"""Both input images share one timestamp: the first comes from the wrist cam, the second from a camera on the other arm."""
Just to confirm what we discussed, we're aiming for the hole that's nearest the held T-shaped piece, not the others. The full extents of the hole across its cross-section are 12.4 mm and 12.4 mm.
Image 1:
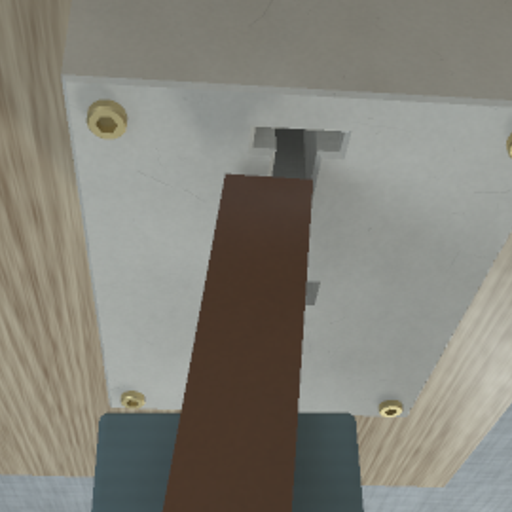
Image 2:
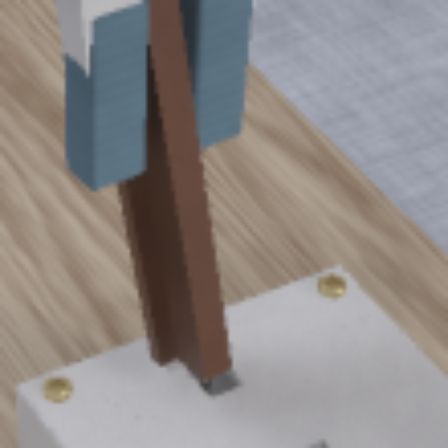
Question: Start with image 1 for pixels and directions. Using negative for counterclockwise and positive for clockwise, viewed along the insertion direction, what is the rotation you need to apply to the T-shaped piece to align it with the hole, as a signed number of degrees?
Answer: +4°
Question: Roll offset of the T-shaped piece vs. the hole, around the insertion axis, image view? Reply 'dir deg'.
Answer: ccw 4
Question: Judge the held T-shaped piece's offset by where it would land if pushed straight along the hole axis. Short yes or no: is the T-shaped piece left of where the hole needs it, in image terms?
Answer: Yes
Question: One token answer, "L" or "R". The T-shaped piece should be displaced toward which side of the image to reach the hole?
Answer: R
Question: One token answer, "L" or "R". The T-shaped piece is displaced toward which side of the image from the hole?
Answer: L
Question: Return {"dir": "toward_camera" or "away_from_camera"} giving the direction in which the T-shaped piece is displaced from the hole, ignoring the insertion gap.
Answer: {"dir": "away_from_camera"}
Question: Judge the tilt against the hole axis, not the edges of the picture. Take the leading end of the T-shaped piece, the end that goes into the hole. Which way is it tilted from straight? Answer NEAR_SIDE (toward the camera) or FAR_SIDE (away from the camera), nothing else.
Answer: FAR_SIDE
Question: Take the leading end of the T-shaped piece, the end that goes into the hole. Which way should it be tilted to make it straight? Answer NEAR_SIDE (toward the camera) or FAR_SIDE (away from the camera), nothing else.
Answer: NEAR_SIDE
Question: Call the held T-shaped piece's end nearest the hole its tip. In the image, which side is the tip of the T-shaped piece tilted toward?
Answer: Right
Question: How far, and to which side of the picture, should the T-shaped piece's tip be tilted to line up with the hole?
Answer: 5° to the left
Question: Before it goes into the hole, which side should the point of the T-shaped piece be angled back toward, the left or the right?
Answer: It should be angled back toward the left.
